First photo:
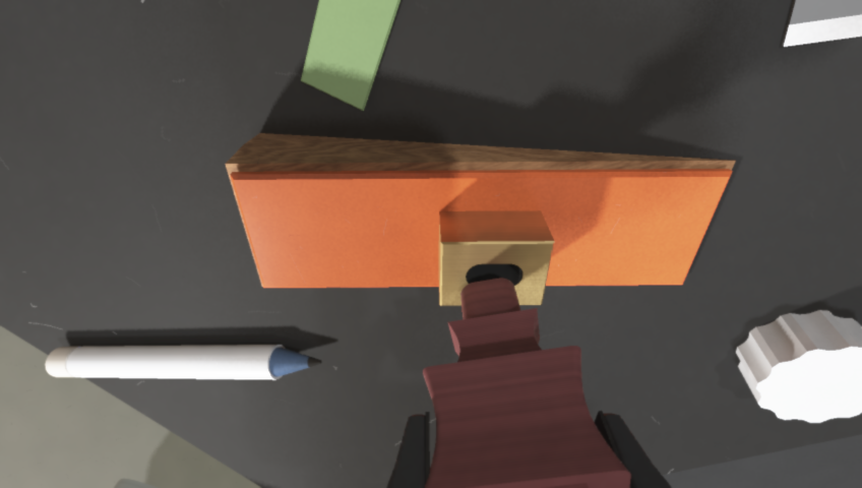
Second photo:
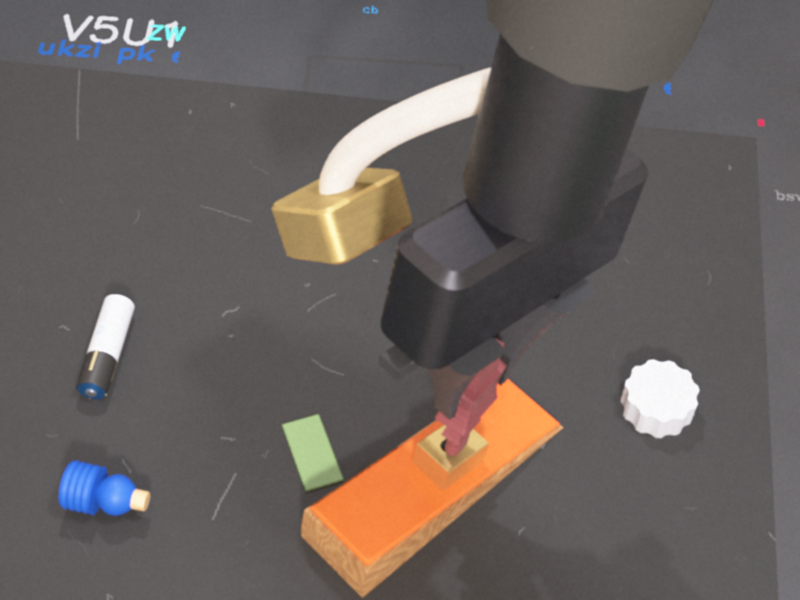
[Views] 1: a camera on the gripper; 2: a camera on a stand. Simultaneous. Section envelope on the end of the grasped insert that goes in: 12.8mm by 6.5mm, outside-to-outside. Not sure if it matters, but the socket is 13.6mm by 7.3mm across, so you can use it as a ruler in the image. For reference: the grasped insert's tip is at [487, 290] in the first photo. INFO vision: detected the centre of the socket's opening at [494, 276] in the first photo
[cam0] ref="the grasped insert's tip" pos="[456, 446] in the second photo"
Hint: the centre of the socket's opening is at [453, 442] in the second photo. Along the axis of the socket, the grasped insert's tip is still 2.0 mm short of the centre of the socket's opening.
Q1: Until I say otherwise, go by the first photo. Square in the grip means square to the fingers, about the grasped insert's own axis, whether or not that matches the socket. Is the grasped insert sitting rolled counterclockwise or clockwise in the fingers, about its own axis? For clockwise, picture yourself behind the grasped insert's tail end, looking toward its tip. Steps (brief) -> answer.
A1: Across its tip, its midline runs from [462, 294] to [512, 286]
Square in the fingers, that would run from [461, 290] to [512, 290]
So it's rolled about 12° counterclockwise
Answer: Counterclockwise

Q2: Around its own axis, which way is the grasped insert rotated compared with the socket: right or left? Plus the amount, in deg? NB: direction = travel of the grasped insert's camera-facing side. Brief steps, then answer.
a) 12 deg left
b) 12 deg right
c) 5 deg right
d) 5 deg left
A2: Across its tip, its midline runs from [462, 294] to [512, 286]
Matched to the socket, that would run from [461, 290] to [512, 290]
So it's rolled about 12° left
Answer: a

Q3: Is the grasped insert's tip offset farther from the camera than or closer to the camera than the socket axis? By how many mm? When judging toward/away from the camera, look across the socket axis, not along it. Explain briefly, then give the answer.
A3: The first photo: tip at [487, 290], socket at [494, 276]
The second photo: tip at [456, 446], socket at [453, 442]
Let g be the gap along the axis, d the offset away from the first photo's camera, and s the offset to the right in the first photo
s ≈ -2.3 mm
In the first photo it looks 3.0 mm out along the axis: 0.64 g + 0.77 d + 0.01 s = 3.0
In the second photo it looks -0.9 mm out along the axis: 0.63 g - 0.25 d + 0.74 s = -0.9
Solving: g = 2.1 mm, d = 2.2 mm
Answer: 2.2 mm farther
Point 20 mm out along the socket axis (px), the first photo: [508, 340]
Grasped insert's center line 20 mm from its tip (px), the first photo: [499, 356]
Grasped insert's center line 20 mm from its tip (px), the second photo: [464, 416]
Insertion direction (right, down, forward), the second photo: [-0.15, 0.68, 0.72]
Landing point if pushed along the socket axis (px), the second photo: [455, 448]
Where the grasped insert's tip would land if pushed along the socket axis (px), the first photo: [486, 285]

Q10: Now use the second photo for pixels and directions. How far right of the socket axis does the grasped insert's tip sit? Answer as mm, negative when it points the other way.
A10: 1.4

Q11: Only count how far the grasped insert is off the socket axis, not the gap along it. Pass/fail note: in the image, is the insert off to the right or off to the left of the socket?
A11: Off to the right
